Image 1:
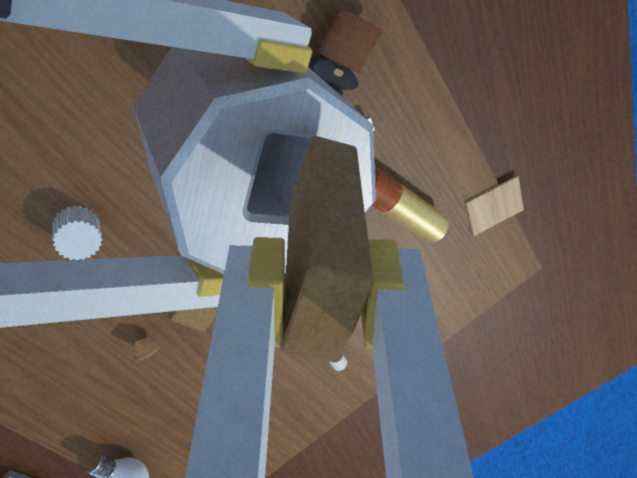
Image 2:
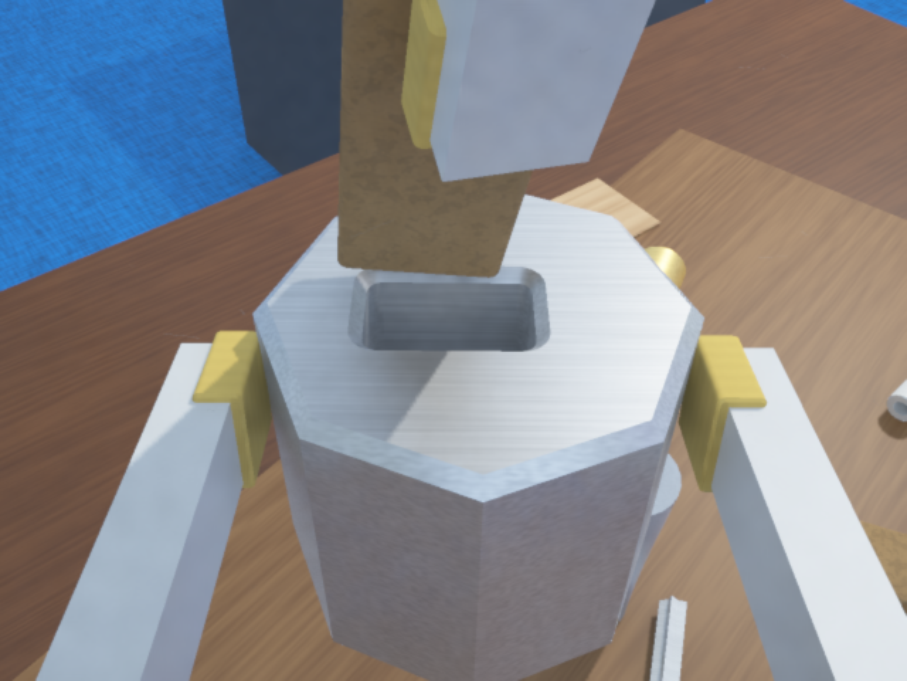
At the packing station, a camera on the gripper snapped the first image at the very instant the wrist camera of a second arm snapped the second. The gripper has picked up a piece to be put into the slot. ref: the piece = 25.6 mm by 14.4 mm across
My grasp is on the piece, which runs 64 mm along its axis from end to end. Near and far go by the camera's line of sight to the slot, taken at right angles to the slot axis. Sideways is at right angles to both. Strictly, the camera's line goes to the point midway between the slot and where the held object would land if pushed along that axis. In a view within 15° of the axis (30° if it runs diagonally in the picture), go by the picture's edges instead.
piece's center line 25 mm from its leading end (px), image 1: (323, 222)
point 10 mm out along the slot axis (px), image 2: (449, 256)
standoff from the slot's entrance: 6 mm
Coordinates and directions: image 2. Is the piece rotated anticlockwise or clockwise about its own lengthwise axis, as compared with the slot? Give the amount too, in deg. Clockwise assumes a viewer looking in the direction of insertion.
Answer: anticlockwise, 1°
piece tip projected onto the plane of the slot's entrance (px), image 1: (315, 168)
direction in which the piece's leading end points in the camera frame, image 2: [-0.12, 0.44, 0.89]
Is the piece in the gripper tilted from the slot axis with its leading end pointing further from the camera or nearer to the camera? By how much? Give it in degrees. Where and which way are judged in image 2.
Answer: further, 20°
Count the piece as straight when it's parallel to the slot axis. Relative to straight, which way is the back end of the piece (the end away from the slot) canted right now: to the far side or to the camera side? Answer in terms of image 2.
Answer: Camera side
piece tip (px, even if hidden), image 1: (322, 177)
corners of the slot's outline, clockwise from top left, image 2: (367, 272), (532, 274), (538, 342), (359, 340)
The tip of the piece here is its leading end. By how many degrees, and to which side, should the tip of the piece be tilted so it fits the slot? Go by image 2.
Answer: 6° to the right
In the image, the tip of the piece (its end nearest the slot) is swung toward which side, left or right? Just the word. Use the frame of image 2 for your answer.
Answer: left
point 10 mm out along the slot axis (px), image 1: (292, 194)
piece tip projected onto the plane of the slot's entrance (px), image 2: (420, 266)
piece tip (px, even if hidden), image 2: (419, 235)
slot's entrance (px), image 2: (449, 306)
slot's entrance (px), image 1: (281, 179)
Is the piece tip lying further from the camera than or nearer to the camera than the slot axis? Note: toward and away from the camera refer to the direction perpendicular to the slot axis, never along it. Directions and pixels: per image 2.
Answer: further
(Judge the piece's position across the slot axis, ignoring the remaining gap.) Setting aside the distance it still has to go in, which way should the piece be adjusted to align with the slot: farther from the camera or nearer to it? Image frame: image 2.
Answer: Nearer
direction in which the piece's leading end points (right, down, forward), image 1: [-0.01, -0.56, 0.83]
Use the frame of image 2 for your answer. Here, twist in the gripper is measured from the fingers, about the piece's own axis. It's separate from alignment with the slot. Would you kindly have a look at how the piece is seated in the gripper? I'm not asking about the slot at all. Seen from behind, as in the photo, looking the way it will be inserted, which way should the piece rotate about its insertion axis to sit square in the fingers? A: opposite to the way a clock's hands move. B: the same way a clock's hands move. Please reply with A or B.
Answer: A
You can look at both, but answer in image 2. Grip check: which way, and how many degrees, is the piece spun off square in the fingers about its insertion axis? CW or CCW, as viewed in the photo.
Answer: CW 15°
